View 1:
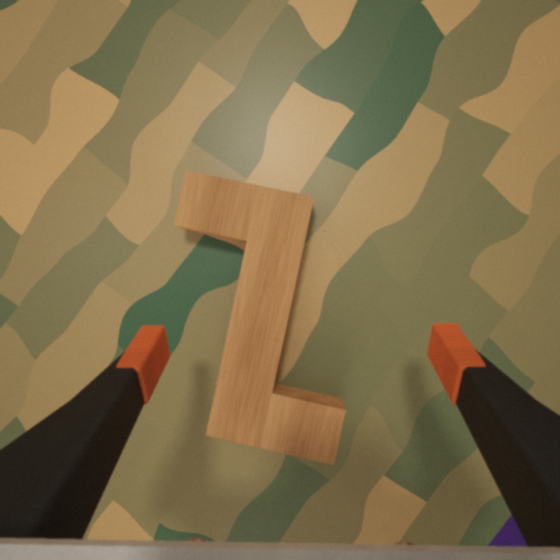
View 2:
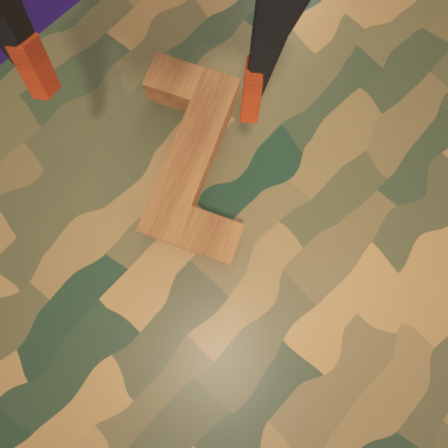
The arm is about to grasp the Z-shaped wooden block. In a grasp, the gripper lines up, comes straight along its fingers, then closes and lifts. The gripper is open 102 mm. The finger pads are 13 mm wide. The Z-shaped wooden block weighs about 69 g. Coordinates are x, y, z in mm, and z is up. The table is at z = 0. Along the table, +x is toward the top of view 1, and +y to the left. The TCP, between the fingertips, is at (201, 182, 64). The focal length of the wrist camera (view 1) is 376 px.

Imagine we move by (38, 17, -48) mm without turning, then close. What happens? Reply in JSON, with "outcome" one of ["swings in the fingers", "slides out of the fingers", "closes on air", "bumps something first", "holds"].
{"outcome": "holds"}

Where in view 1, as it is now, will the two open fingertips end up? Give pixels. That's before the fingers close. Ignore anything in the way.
(167, 252) and (363, 249)

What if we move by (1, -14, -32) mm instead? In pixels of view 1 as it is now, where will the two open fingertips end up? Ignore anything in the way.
(219, 326) and (434, 325)

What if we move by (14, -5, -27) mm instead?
(197, 301) and (418, 299)

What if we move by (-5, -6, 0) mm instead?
(182, 355) and (444, 353)

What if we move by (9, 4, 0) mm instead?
(157, 318) and (418, 316)

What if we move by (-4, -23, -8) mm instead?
(228, 347) and (479, 346)

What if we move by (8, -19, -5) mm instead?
(219, 319) and (474, 317)

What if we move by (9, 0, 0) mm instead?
(168, 319) and (429, 317)

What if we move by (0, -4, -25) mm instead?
(194, 331) and (417, 330)
